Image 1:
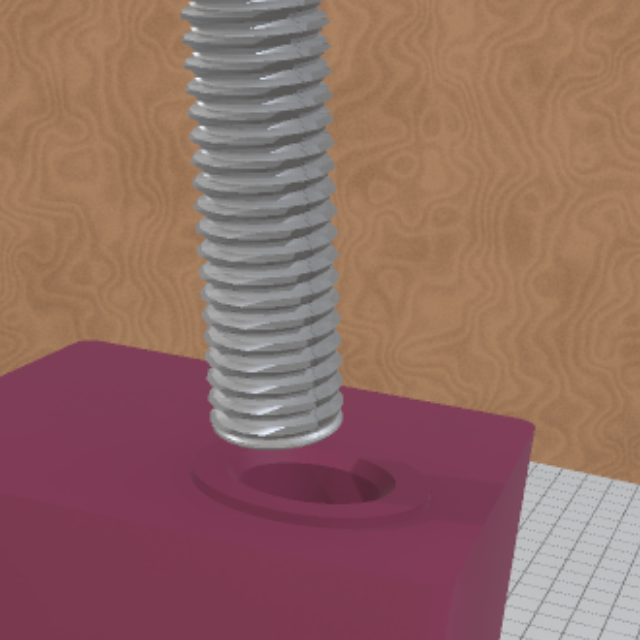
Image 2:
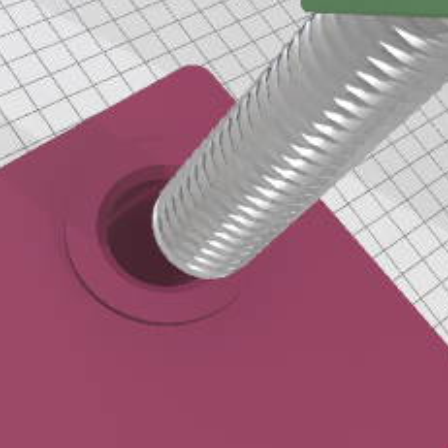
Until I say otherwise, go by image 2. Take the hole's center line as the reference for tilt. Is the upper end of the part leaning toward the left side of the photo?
No
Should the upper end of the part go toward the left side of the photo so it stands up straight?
Yes
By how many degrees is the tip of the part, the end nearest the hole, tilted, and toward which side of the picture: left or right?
10° to the left
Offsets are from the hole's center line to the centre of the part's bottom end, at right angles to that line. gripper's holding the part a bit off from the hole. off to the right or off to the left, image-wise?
to the right
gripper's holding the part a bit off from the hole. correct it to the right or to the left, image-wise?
to the left
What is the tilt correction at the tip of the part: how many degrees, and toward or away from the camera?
5° away from the camera
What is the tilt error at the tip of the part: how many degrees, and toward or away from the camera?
5° toward the camera
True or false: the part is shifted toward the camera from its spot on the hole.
True
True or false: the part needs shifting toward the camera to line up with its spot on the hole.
False
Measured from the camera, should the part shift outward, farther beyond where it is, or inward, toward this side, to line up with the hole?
Outward
